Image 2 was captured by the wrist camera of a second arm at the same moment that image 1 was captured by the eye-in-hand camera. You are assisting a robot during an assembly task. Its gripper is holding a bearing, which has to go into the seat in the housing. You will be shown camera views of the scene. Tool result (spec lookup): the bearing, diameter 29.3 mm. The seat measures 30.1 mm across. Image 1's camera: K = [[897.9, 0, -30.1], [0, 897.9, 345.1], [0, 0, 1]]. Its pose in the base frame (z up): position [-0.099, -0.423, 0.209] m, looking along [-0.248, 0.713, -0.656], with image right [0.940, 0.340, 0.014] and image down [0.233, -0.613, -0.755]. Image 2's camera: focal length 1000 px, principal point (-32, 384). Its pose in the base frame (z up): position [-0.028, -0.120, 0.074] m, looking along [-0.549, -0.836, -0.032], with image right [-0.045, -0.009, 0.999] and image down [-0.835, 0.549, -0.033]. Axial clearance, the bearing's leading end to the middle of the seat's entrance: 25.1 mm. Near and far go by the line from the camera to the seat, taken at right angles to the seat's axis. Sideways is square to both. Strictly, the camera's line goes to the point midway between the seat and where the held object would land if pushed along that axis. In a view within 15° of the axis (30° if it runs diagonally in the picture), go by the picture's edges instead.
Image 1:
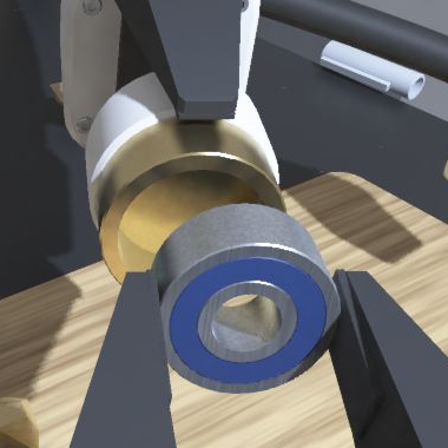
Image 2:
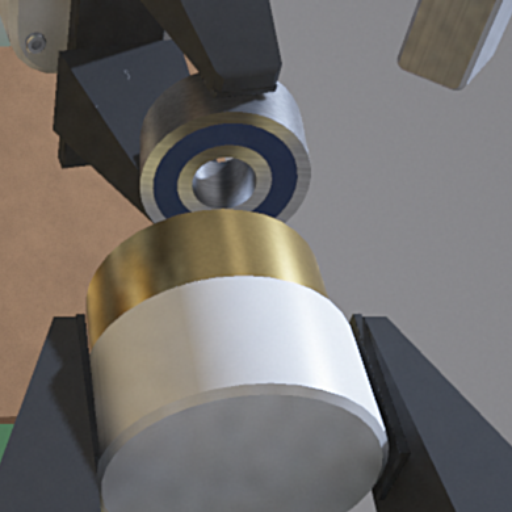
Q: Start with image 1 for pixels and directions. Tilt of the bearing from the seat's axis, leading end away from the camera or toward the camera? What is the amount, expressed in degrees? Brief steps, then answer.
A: If it were straight, the bearing would be seen about 38° from end-on
It's seen about 32° from end-on
Its tail end leans 38 - 32 = 6° toward the camera, so its leading end points away from the camera
So: 6° away
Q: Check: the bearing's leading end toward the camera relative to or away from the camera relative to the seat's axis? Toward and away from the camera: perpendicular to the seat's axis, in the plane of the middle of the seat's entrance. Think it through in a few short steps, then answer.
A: Image 1: leading end at (233, 279), seat at (192, 235)
Image 2: leading end at (224, 183), seat at (200, 296)
Let g be the gap along the axis, d the offset away from image 1's camera, and s the offset to the right in image 1
s ≈ 5.2 mm
In image 1 it looks 9.3 mm out along the axis: 0.57 g + 0.82 d - 0.02 s = 9.3
In image 2 it looks 8.0 mm across the axis (right is positive): -0.8 d + 0.61 s = 8.0
Solving: g = 25.2 mm, d = -6.0 mm
So: Toward
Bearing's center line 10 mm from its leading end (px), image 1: (242, 309)
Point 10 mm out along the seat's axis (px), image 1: (199, 264)
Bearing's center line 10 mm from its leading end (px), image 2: (220, 150)
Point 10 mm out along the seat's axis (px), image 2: (191, 254)
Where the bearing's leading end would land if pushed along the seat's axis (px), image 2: (249, 283)
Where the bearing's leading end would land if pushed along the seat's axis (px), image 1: (212, 203)
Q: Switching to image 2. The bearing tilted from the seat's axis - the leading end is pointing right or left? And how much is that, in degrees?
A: 5° left
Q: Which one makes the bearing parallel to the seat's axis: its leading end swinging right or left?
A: Right
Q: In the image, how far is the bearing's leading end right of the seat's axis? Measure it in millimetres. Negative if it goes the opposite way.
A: 8.0
